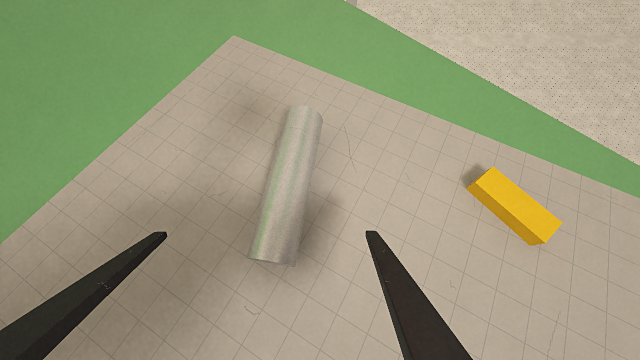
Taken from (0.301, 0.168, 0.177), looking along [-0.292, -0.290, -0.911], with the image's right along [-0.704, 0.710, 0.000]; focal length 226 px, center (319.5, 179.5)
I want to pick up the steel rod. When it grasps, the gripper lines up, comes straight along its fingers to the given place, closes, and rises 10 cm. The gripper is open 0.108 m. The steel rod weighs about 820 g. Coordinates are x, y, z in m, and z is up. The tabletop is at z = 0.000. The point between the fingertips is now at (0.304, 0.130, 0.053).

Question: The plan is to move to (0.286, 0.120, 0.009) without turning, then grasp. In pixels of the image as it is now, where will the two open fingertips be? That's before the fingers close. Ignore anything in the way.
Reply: (217, 218) and (359, 217)

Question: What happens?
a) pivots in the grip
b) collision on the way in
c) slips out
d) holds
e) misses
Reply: a

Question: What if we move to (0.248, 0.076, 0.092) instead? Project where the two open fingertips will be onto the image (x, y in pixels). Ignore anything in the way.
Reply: (164, 70) and (368, 69)

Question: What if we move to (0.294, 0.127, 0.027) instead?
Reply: (202, 228) and (364, 227)

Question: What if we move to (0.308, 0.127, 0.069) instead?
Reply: (135, 227) and (361, 226)

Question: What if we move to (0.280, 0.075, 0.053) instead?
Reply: (156, 146) and (323, 146)

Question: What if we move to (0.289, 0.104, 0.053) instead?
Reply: (167, 183) and (348, 182)
